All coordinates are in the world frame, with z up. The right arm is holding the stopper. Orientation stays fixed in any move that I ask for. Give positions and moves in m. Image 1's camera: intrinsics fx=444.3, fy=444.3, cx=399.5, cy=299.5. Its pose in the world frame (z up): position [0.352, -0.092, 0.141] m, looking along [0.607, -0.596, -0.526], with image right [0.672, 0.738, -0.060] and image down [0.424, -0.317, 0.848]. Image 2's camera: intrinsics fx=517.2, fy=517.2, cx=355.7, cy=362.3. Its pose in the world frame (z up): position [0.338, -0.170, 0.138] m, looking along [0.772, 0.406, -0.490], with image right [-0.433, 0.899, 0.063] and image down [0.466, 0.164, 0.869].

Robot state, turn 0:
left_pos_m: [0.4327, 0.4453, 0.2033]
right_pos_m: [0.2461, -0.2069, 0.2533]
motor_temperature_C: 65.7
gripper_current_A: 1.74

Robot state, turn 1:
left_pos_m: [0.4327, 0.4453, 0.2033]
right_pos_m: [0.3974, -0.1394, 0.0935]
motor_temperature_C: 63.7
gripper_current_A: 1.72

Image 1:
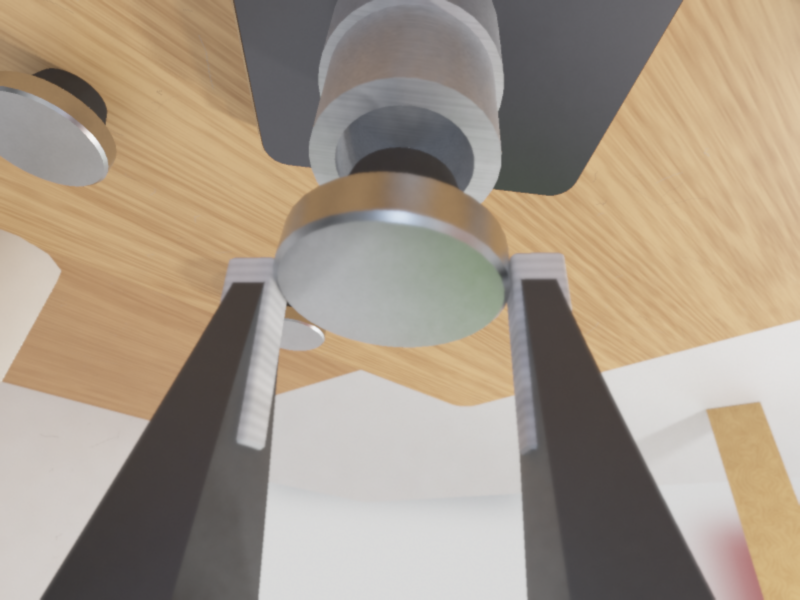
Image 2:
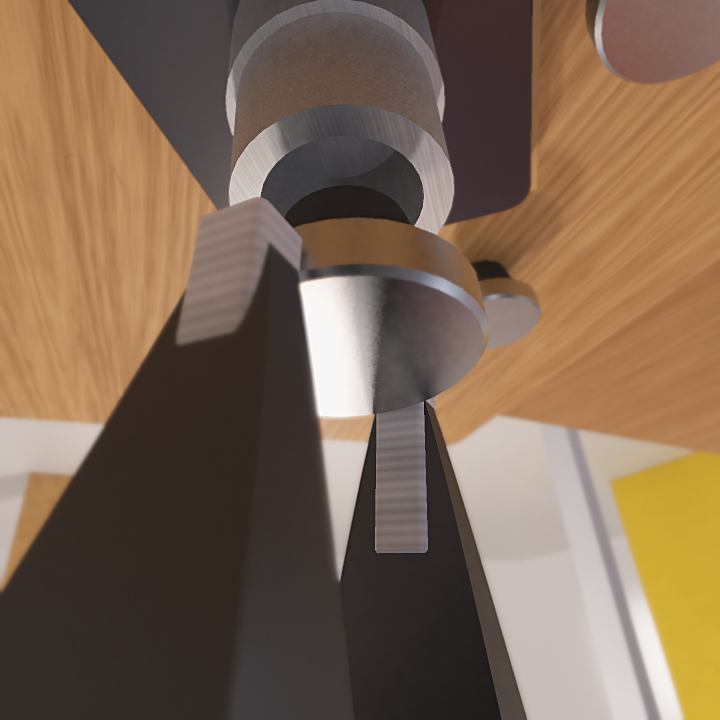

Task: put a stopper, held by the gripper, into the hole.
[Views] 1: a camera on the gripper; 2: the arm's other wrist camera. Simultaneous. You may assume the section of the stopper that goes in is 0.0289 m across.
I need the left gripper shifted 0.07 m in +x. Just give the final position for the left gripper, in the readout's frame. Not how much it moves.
[0.5027, 0.4453, 0.2033]
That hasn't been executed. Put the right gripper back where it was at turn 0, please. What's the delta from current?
[-0.1513, -0.0675, 0.1598]
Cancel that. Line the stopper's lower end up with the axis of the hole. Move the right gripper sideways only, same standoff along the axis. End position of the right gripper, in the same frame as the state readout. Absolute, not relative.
[0.3974, -0.1394, 0.0935]
